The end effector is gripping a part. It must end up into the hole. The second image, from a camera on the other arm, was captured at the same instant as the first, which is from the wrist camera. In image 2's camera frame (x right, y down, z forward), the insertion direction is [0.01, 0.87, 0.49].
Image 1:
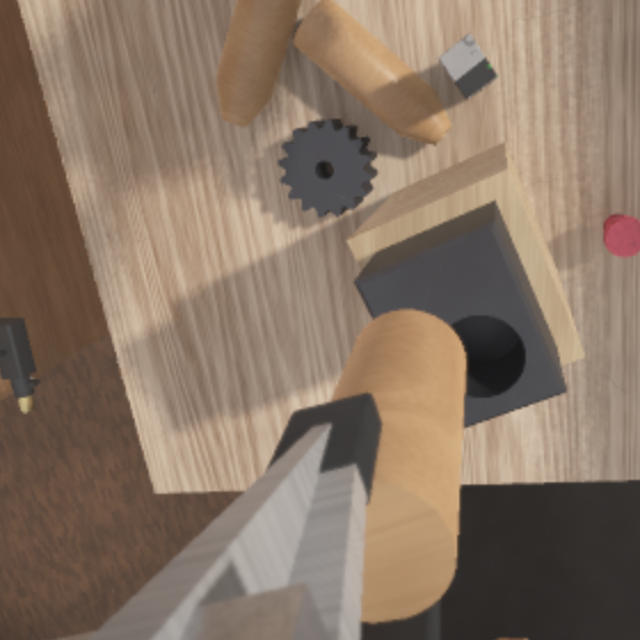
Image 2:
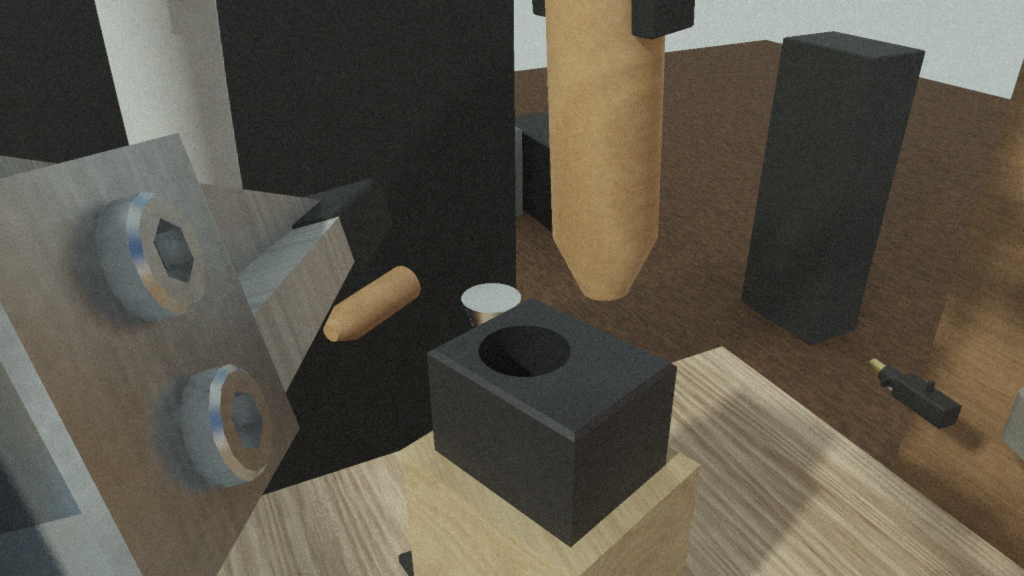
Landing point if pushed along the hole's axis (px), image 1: (425, 304)
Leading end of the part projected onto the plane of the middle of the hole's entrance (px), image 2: (600, 367)

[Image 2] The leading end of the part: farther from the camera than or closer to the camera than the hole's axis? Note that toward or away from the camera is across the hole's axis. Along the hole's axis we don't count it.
Closer

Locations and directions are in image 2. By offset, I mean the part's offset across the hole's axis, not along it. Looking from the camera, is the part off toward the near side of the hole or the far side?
Near side

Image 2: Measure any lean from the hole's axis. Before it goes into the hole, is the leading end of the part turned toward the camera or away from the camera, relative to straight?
toward
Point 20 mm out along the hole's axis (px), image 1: (478, 384)
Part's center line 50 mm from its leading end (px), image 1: (392, 433)
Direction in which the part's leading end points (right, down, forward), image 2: [0.05, 0.89, 0.46]
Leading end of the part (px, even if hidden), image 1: (415, 334)
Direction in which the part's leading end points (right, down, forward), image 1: [0.07, -0.39, 0.92]
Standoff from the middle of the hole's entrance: 27.2 mm
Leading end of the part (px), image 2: (604, 289)
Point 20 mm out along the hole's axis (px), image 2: (524, 294)
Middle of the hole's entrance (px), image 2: (524, 349)
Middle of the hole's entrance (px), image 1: (480, 357)

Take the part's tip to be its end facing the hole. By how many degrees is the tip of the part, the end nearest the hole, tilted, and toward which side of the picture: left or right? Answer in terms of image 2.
3° to the right

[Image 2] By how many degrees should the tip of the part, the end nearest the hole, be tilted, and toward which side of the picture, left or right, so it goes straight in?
3° to the left
